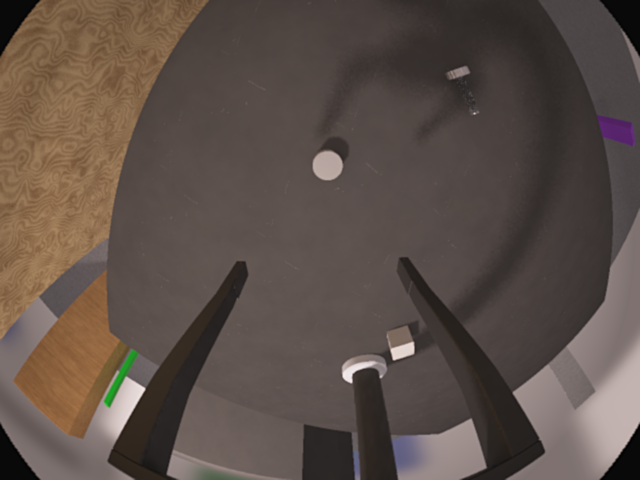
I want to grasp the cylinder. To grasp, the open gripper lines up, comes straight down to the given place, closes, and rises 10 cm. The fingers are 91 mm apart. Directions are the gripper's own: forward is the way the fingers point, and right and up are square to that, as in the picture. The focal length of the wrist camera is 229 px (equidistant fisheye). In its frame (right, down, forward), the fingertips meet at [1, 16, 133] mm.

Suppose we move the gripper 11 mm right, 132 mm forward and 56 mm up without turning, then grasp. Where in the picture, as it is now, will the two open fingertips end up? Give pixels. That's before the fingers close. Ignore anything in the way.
[286, 151] and [372, 150]

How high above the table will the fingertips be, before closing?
10 mm

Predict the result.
A finger catches its edge, and pushes it aside.

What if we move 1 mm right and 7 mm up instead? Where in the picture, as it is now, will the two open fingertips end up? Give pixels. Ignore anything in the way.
[247, 258] and [401, 255]

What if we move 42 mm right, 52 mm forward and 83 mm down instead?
[319, 307] and [408, 302]

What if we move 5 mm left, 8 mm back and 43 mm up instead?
[220, 205] and [403, 200]

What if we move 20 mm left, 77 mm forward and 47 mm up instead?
[243, 170] and [351, 165]
